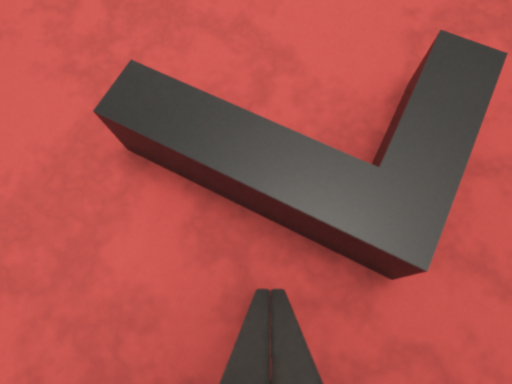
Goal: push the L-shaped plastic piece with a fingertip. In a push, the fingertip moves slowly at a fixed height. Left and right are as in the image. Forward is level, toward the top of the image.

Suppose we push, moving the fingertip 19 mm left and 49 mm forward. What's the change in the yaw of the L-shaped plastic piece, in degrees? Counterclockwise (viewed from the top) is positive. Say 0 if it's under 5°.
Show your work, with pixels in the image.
The push goes from (270, 297) to (218, 163).
In the image, it goes mostly up.
The center of mass is at (318, 156). Projected to the push's height, it's at (315, 165).
The push's line passes left of the center of mass.
Pushing up, left of the center of mass, turns it clockwise.
Answer: -12

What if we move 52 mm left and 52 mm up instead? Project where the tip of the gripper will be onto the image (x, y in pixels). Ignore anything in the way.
(12, 289)
